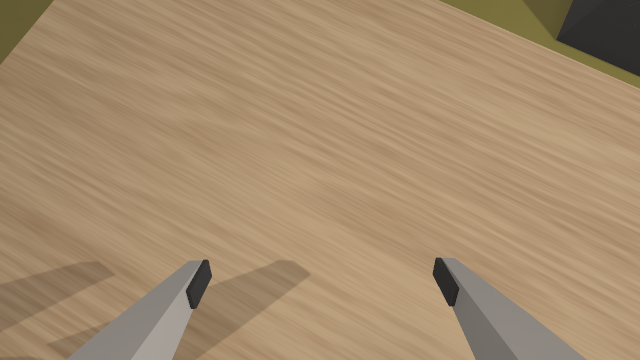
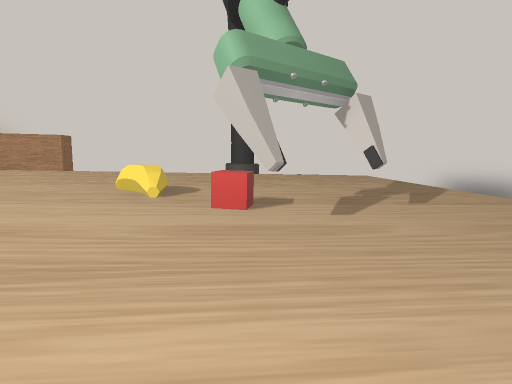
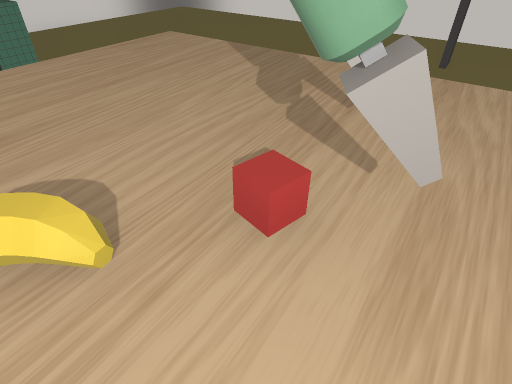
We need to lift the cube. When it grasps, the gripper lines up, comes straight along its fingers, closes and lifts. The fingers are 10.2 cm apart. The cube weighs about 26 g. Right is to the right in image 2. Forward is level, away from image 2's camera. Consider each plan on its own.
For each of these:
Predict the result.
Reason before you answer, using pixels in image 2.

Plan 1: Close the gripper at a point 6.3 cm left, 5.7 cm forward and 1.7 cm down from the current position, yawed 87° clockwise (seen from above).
Open fingertips: (223, 176) and (289, 186)
Their height above the table: 2.1 cm
Way in: clear.
The fingers overlap it by 0.5 cm from their tips.
They only catch its edge, so the first finger pushes it aside.
Answer: A finger catches its edge, and pushes it aside.

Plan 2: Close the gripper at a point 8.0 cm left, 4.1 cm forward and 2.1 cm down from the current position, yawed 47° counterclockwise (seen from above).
Open fingertips: (215, 195) and (242, 181)
Their height above the table: 1.7 cm
Way in: clear.
The fingers overlap it by 1.9 cm from their tips.
Width at the pads: 3.0 cm
Once gripped, the pads press on it head-on.
Weight: about 26 g
Center of mass: (233, 188)
The pads can hold that.
Answer: It's held firmly, and lifts cleanly.

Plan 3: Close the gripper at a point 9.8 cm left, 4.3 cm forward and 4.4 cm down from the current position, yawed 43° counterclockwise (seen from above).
Open fingertips: (186, 224) and (229, 202)
Their height above the table: -0.6 cm
Way in: a finger hits the table at (173, 215).
Answer: A finger hits the table on the way in.

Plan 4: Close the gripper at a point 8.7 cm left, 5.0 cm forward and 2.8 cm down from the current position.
Open fingertips: (169, 197) and (268, 190)
Their height above the table: 1.0 cm
Way in: clear.
The fingers overlap it by 2.1 cm from their tips.
They meet a corner or a slope.
That's too steep for friction to hold.
Answer: It slips out as the fingers close.

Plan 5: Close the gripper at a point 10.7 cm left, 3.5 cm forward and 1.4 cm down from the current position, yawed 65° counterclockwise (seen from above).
Open fingertips: (202, 174) and (198, 186)
Their height above the table: 2.4 cm
Way in: clear.
Between the pads: nothing. They close 0.6 cm to the side of it.
Answer: The fingers miss it, and close on air.

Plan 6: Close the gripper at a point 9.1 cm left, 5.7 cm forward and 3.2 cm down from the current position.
Open fingertips: (168, 199) and (265, 192)
Their height above the table: 0.6 cm
Way in: clear.
The fingers overlap it by 0.7 cm from their tips.
They meet a corner or a slope.
That's too steep for friction to hold.
Answer: It slips out as the fingers close.
